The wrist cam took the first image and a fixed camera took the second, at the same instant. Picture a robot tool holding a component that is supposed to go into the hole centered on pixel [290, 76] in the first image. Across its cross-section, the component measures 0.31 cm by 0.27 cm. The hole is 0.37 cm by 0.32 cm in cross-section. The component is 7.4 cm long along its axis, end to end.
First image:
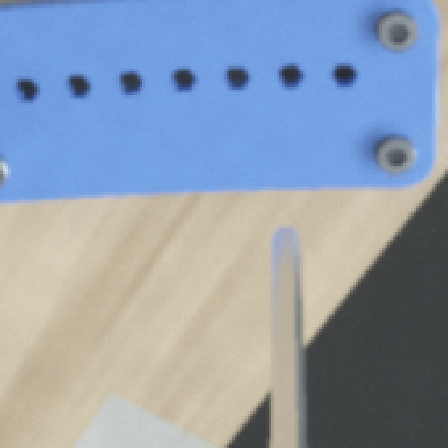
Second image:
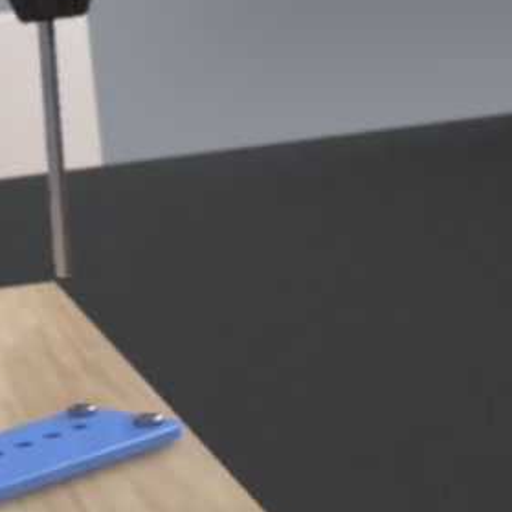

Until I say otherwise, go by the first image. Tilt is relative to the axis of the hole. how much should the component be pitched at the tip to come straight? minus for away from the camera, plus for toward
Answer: -2.7°
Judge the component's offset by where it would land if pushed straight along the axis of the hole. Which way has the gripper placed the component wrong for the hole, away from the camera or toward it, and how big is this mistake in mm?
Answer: Away from the camera, 9 mm.
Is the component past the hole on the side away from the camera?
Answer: Yes
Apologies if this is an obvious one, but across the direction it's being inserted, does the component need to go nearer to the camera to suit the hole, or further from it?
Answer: nearer
